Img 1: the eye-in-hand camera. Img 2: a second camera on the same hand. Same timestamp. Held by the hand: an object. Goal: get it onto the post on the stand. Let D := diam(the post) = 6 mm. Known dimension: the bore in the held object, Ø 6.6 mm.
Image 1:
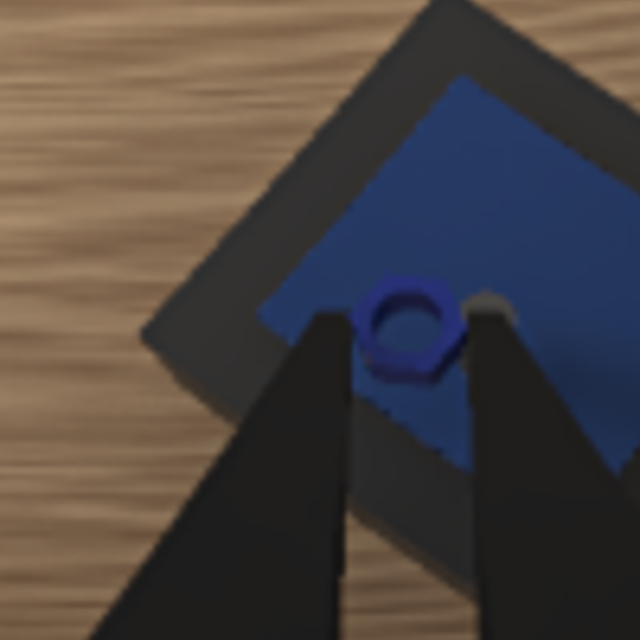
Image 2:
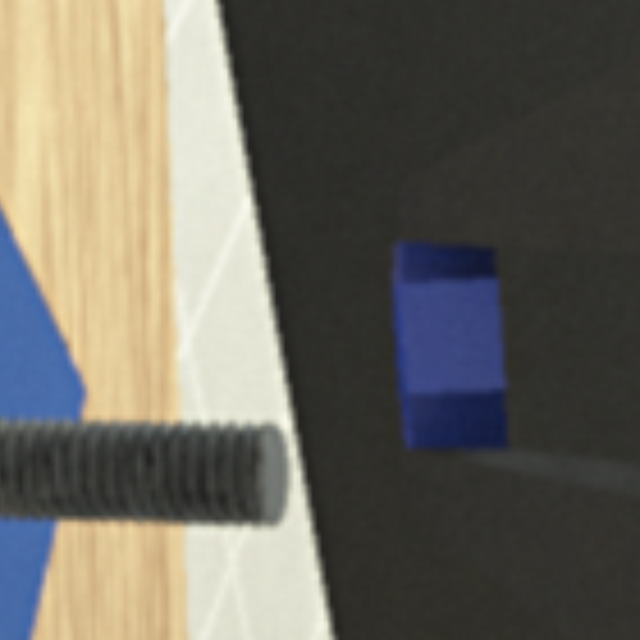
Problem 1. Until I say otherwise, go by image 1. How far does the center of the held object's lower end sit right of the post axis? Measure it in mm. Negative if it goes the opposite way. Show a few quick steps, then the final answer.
Leading end at (411, 340), post at (486, 318)
Gap along the axis ≈ 7.7 mm
Pushed straight on, it lands at (413, 353)
Its miss has a component of 74.0 px left
Scale that way ≈ 10.25 px/mm
Offset = 74.0 / 10.25 = 7.2 mm
Answer: -7.2
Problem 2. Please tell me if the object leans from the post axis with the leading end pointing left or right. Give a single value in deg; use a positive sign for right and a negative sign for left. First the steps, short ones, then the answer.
Leading end at (411, 340)
10 mm back along its center line: (404, 302)
If it were straight, that would be at (409, 321)
The difference has a component of 4.9 px left
At about 11.18 px/mm, that's 4.9 / 11.18 = 0.4 mm
Its rear end leans asin(0.4 / 10) = 2° that way, so its leading end points right
Answer: 2
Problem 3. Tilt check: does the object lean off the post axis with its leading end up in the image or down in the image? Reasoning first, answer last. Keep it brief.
Leading end at (411, 340)
10 mm back along its center line: (404, 302)
If it were straight, that would be at (409, 321)
The difference has a component of 19.4 px up in the image
At about 10.37 px/mm, that's 19.4 / 10.37 = 1.9 mm
Its rear end leans asin(1.9 / 10) = 11° that way, so its leading end points down in the image
Answer: Down
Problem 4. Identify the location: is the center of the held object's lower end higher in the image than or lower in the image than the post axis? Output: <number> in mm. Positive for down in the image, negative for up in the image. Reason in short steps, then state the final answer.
Leading end at (411, 340), post at (486, 318)
Gap along the axis ≈ 7.7 mm
Pushed straight on, it lands at (413, 353)
Its miss has a component of 33.8 px down in the image
Scale that way ≈ 9.51 px/mm
Offset = 33.8 / 9.51 = 3.6 mm
Answer: 3.6
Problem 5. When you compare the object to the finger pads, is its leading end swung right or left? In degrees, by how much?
Hard to tell from this view: somewhere between 20° left and 8° right. A closer look or another angle would help.
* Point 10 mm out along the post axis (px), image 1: (488, 299)
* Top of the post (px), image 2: (277, 475)
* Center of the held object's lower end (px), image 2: (400, 347)
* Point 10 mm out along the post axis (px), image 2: (462, 480)
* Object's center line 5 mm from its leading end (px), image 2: (499, 342)
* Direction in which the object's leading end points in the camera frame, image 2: [-0.97, 0.06, 0.25]
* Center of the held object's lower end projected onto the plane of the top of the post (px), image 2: (256, 346)
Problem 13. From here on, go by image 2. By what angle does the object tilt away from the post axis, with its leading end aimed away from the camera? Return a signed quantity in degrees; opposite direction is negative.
-11
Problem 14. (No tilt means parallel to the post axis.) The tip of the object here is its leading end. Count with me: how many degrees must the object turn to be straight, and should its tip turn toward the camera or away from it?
11 degrees, away from the camera.
